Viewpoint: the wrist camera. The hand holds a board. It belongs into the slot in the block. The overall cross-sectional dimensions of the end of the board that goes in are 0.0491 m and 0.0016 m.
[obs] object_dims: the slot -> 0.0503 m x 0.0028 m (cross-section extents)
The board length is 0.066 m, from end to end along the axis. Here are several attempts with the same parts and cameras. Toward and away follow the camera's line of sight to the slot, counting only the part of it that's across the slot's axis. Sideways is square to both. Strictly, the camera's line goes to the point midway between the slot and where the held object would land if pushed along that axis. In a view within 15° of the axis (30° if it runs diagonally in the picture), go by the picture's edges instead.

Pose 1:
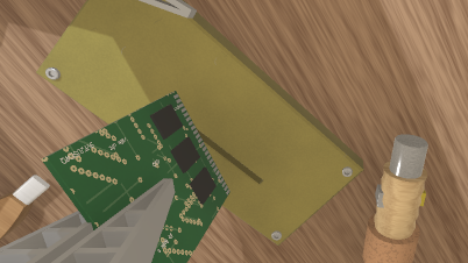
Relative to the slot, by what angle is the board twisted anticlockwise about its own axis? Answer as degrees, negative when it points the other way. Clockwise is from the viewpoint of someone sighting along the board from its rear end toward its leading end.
-26

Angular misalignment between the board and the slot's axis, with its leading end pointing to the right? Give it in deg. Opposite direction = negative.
+2

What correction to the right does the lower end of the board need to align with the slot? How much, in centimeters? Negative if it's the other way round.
+0.5

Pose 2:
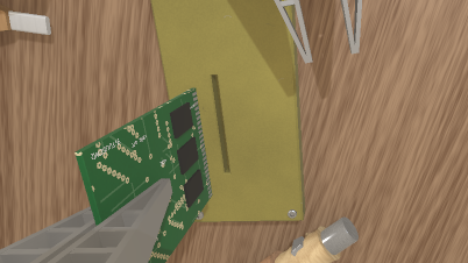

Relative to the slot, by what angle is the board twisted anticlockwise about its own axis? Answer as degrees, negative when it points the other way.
0

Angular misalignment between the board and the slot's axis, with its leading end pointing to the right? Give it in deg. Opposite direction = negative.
0

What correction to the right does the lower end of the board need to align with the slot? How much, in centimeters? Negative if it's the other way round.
0.0

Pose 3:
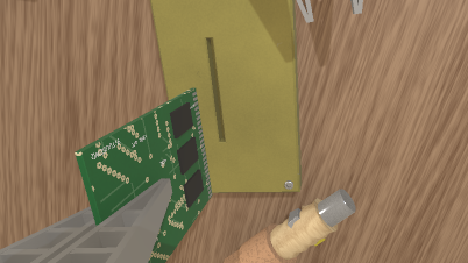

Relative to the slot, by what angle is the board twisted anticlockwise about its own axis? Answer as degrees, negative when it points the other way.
+1

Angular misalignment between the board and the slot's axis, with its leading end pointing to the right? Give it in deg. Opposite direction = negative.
+1

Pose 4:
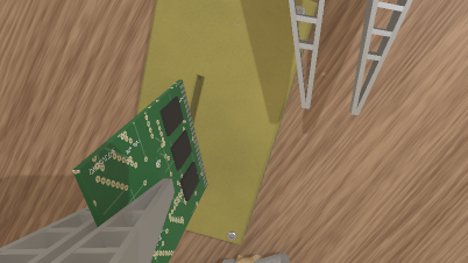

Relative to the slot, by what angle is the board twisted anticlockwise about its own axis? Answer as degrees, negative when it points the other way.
+22

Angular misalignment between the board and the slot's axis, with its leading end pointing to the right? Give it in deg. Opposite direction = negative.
-3

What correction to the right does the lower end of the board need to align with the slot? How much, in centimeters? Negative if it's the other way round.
-0.7

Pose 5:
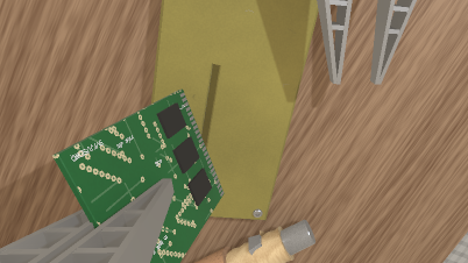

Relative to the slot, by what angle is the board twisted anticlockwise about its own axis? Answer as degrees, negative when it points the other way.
+29

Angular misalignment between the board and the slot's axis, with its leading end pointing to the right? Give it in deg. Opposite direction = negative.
+16

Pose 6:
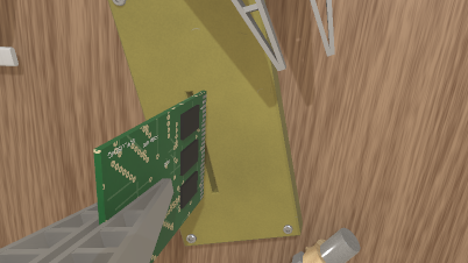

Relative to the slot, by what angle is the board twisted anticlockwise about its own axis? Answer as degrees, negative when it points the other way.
-15

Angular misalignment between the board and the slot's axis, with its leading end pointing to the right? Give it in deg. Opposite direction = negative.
0

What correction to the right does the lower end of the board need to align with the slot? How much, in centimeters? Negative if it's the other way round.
-0.5

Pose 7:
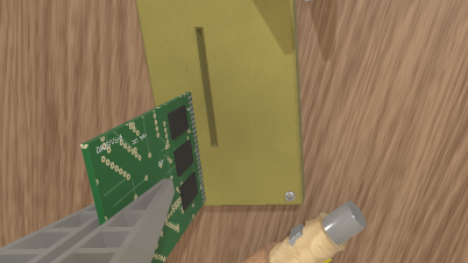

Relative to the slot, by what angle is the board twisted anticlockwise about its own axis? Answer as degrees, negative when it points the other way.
0

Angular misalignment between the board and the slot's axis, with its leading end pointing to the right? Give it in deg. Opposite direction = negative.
-3

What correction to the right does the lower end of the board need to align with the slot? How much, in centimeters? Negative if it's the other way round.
+0.6
